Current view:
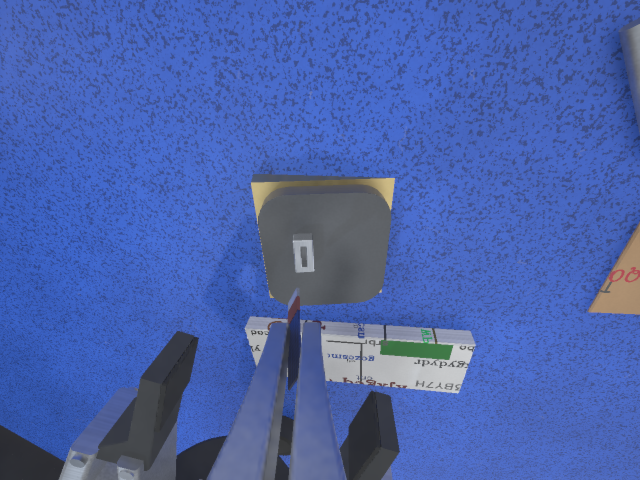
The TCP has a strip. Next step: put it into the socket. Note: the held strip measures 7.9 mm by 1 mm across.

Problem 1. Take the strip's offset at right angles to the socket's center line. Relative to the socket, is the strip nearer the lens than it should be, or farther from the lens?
Farther

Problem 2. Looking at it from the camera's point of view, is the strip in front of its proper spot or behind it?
behind

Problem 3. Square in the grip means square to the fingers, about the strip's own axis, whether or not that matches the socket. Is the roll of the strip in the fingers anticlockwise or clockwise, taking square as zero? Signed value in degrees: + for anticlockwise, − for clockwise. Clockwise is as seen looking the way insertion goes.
-26

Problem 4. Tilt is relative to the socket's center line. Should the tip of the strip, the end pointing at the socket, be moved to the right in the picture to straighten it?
Yes

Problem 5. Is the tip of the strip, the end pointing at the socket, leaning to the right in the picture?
No

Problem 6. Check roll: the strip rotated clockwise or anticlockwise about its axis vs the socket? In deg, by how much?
Clockwise, 26°
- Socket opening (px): (303, 257)
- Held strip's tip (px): (293, 296)
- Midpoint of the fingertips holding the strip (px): (297, 329)
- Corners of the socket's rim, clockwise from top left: (300, 247), (305, 246), (307, 267), (301, 267)
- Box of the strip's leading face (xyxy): [287, 287, 299, 304]

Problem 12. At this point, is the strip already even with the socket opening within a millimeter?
No
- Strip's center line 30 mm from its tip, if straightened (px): (287, 380)
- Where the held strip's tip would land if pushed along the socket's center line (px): (294, 276)
